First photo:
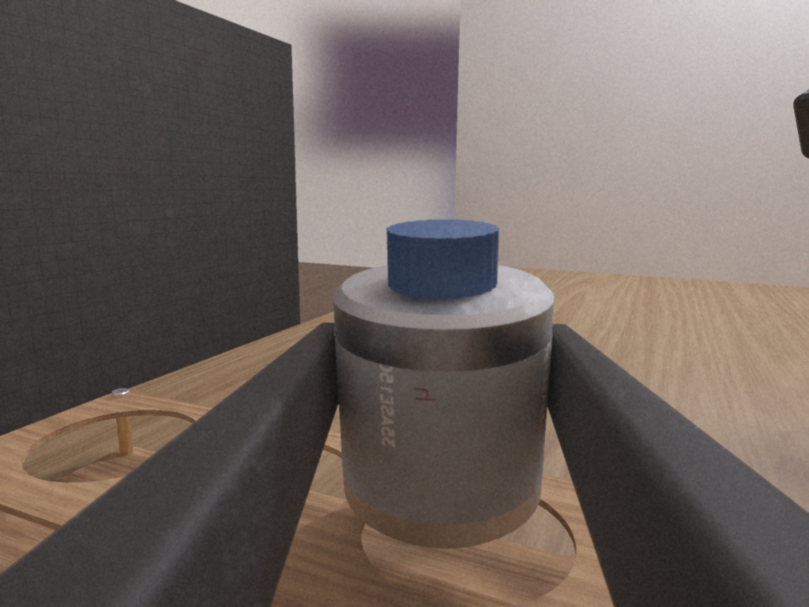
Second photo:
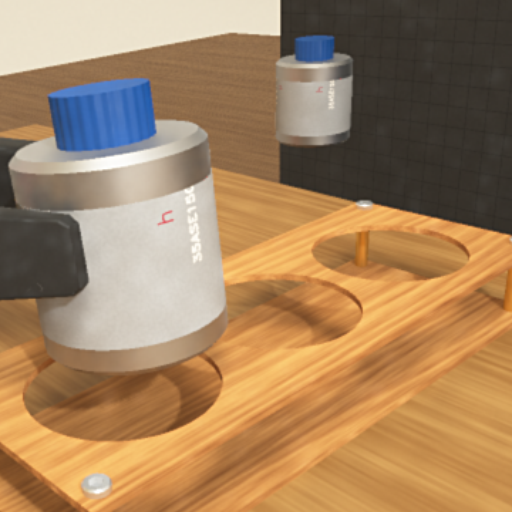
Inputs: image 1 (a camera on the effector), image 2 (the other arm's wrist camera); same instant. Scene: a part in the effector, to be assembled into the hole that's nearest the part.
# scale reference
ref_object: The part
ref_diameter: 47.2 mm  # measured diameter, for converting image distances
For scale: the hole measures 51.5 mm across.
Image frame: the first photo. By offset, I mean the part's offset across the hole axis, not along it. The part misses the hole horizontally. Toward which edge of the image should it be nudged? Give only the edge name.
right
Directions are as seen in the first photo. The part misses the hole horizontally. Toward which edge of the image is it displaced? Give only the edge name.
left
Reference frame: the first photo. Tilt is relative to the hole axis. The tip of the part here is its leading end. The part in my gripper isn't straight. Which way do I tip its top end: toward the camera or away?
Away from the camera.
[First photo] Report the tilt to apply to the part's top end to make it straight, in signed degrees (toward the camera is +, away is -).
-5°
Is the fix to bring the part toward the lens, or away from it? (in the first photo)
Toward the lens, 1.4 mm.
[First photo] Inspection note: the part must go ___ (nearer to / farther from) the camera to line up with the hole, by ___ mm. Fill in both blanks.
Nearer to, 1.4 mm
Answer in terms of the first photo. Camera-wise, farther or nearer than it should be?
Farther
